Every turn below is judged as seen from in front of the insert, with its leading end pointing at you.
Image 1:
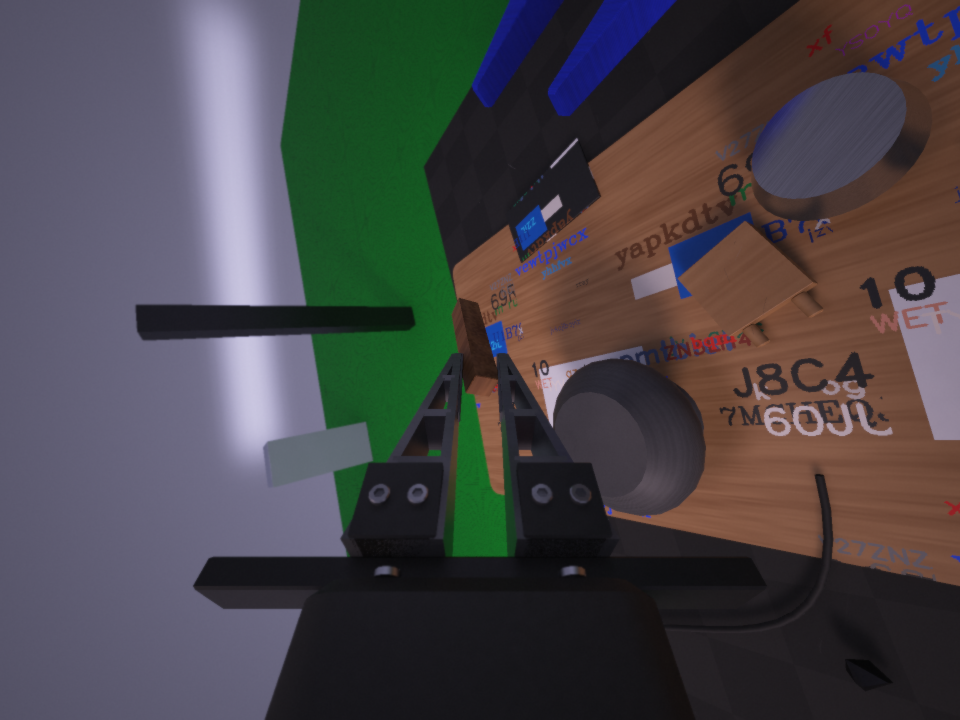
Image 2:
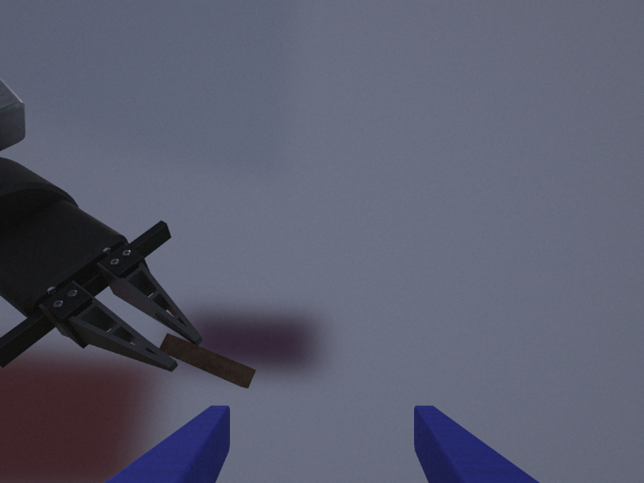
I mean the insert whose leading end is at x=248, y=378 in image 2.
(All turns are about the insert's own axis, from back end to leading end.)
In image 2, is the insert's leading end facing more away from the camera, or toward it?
toward
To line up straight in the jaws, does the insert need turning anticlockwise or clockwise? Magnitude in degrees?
clockwise, 23°
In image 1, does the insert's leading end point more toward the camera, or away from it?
away
